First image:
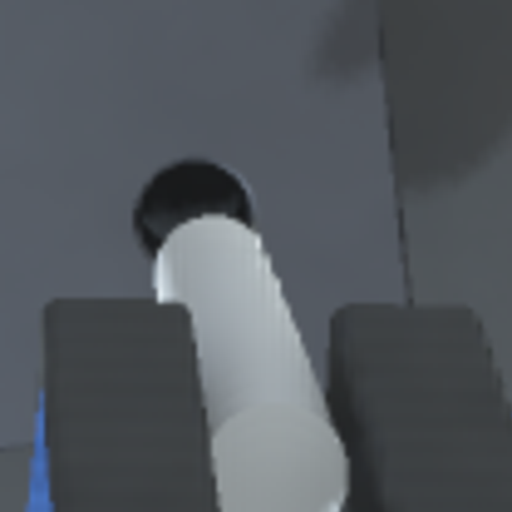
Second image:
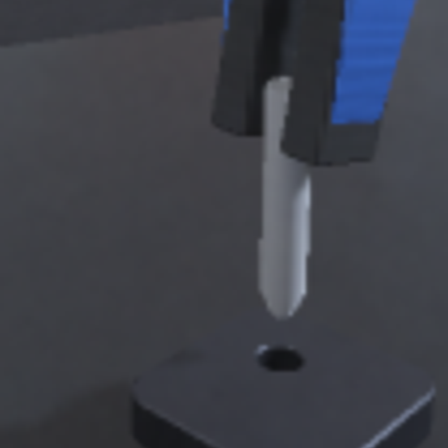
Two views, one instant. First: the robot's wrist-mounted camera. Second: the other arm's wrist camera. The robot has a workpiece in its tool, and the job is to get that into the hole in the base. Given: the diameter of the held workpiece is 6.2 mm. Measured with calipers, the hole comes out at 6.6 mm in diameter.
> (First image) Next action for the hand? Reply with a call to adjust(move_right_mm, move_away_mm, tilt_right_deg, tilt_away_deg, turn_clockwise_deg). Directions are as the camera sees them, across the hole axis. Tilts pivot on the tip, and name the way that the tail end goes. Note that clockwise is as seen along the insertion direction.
adjust(0.0, 0.0, 0, 0, 0)
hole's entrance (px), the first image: (196, 219)
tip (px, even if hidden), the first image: (206, 255)
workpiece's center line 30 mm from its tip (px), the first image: (264, 441)
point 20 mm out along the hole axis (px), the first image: (227, 323)
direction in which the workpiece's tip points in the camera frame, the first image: [-0.03, -0.03, 1.00]
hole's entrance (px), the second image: (280, 357)
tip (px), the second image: (281, 312)
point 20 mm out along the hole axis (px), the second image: (284, 233)
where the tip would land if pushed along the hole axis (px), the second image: (280, 357)
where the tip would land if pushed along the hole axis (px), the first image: (195, 219)
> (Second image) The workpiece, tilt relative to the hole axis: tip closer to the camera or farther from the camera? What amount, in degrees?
closer, 0.1°
